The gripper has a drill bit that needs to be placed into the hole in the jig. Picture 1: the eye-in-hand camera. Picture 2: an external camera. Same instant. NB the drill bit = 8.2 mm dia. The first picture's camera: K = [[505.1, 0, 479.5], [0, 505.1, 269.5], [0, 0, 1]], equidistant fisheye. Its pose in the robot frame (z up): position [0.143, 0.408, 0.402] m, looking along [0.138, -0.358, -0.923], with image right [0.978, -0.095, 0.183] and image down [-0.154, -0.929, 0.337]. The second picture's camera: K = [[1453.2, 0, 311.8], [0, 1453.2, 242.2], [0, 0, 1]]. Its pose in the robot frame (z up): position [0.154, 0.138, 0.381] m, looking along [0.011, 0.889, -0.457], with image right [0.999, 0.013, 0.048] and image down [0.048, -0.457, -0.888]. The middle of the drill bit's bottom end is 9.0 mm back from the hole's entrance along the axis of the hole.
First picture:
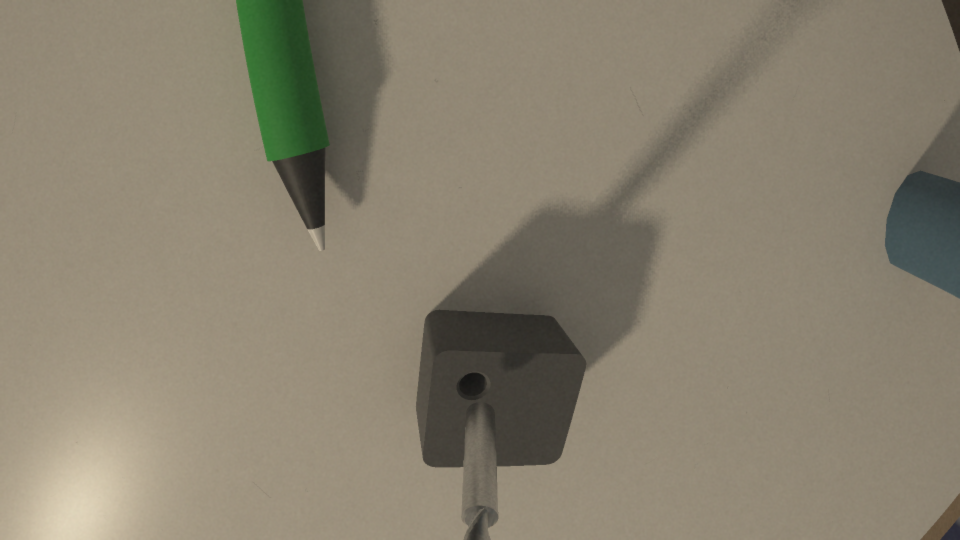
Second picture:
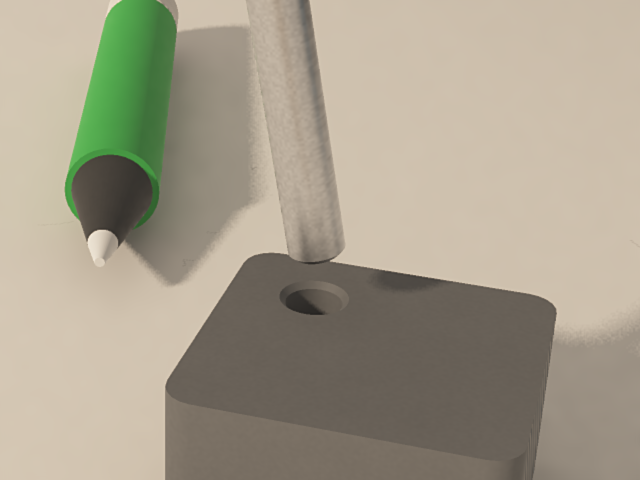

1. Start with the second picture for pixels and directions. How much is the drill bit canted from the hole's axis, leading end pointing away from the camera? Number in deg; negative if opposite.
0
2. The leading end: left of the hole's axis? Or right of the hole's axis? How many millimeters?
0 mm
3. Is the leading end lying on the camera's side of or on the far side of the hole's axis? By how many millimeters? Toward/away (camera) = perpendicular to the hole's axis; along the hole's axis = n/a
Camera's side, 3 mm
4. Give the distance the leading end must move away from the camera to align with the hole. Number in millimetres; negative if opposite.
3
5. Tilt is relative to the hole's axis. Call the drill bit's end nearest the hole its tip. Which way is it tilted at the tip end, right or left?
right
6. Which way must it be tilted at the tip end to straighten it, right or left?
left
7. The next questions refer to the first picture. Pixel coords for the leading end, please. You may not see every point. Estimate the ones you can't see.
(480, 412)
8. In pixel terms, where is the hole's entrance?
(473, 386)
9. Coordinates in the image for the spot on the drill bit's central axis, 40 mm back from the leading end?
(479, 517)
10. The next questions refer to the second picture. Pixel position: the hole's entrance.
(314, 297)
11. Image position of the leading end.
(317, 253)
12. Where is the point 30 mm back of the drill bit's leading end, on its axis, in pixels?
(286, 53)
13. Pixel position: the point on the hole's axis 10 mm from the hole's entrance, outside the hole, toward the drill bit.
(317, 236)
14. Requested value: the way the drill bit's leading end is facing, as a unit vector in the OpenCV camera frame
[0.14, 0.88, 0.45]
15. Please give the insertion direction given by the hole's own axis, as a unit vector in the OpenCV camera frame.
[-0.05, 0.89, 0.46]
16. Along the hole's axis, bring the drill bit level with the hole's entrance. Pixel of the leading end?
(314, 308)
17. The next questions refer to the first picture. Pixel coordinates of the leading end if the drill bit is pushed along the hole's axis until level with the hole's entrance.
(474, 394)
